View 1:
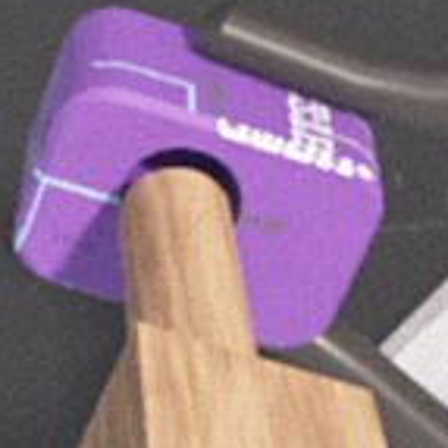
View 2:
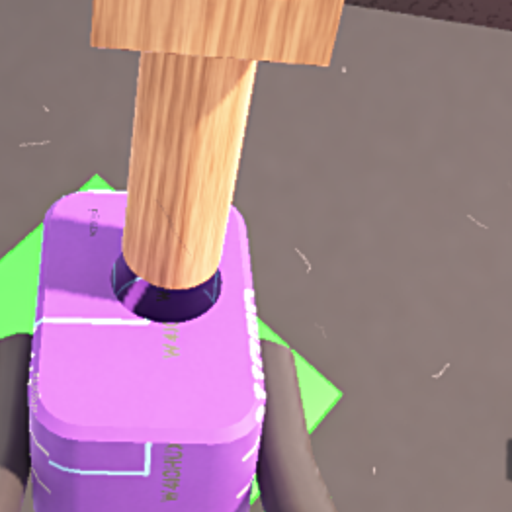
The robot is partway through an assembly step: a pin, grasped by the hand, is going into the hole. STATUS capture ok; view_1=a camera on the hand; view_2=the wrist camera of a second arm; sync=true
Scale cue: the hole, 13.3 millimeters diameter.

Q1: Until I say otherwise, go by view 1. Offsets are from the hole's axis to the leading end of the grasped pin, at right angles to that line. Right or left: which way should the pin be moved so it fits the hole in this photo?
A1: right

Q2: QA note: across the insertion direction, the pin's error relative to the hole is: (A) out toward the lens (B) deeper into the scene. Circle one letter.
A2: A

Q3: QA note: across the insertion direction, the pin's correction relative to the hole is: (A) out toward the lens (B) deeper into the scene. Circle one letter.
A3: B

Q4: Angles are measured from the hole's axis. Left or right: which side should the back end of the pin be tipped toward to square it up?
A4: Left
